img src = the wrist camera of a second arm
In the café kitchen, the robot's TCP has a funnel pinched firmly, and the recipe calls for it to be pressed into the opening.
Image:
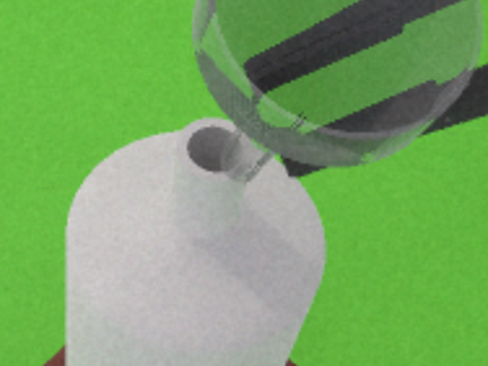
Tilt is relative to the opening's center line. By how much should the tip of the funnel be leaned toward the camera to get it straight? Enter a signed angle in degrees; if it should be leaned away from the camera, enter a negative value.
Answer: 13°
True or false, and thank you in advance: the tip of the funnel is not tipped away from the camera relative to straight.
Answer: False
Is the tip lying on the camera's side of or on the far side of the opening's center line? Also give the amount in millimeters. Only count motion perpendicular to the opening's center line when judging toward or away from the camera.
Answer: 3.4 mm to the camera's side
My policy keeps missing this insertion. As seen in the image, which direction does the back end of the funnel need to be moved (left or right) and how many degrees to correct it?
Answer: Left, 8 degrees
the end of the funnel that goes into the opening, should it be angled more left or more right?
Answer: right
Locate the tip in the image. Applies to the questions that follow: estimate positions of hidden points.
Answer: (240, 163)
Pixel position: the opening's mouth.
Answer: (215, 149)
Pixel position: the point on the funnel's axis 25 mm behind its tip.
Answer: (278, 107)
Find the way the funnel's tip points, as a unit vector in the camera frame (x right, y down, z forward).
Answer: [-0.18, 0.24, 0.95]
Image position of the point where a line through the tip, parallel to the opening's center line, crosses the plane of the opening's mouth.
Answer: (238, 170)
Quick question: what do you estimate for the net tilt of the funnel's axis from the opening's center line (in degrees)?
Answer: 16
